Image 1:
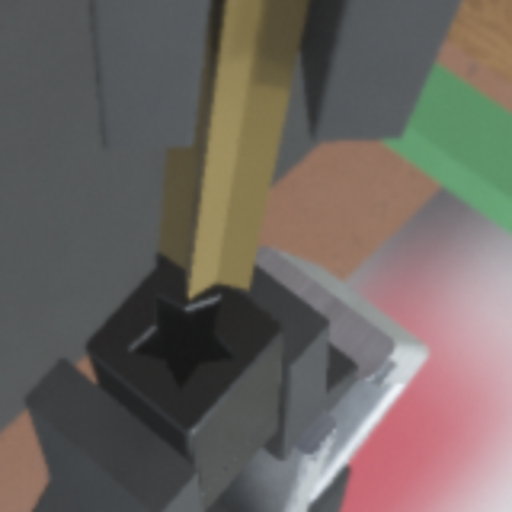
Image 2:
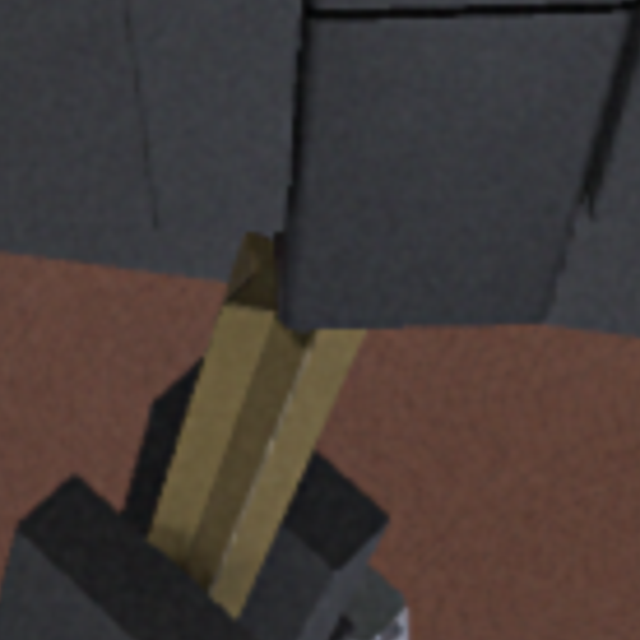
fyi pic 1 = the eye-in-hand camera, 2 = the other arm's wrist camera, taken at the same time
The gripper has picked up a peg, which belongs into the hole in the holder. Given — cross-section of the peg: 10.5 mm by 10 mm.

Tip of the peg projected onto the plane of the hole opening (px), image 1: [211, 290]
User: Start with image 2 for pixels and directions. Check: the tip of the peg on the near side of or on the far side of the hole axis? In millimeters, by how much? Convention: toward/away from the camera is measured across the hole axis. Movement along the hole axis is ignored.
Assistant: 0.2 mm to the far side
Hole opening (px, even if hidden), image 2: [406, 218]
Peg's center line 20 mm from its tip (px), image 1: [224, 162]
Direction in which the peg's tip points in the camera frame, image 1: [0.08, 0.46, 0.89]
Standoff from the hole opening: 10.0 mm
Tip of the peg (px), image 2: [297, 284]
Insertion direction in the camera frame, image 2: [-0.04, -0.43, -0.90]
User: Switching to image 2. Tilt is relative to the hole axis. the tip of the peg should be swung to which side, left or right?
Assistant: left
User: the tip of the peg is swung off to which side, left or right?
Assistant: right
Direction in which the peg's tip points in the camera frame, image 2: [0.11, -0.43, -0.90]
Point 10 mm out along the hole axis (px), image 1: [179, 308]
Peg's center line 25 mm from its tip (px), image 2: [237, 445]
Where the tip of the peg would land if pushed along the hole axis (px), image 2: [304, 204]
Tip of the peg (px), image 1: [209, 258]
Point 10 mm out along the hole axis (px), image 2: [393, 298]
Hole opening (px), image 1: [183, 337]
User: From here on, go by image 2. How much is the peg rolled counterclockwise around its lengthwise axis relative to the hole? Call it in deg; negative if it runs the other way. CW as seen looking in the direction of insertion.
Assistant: -20
